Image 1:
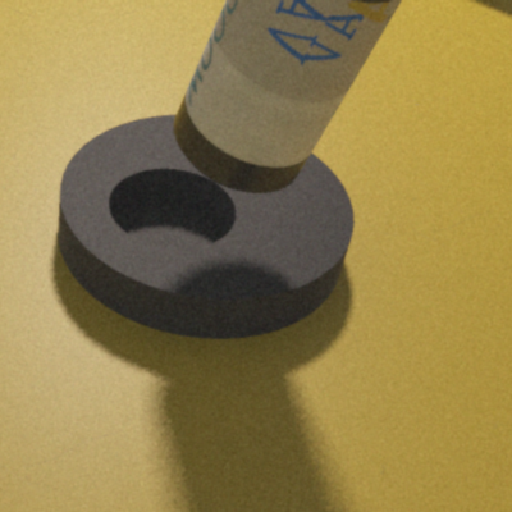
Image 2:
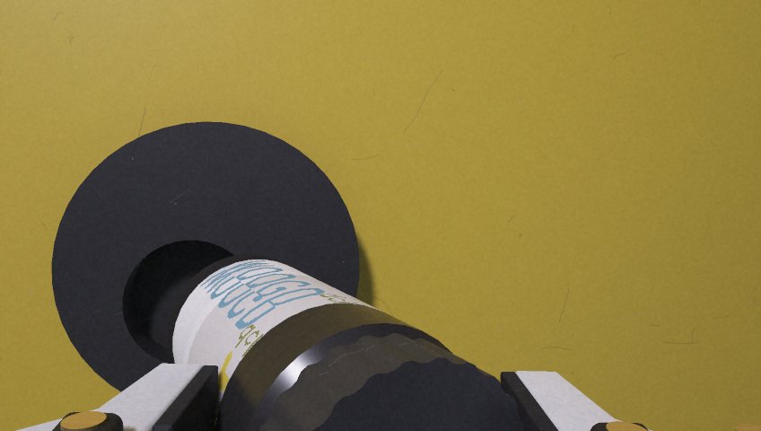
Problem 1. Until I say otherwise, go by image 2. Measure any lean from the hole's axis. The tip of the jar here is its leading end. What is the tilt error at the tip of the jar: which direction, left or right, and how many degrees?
Left, 13.9°
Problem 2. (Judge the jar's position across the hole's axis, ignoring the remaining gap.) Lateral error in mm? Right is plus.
16.5 mm
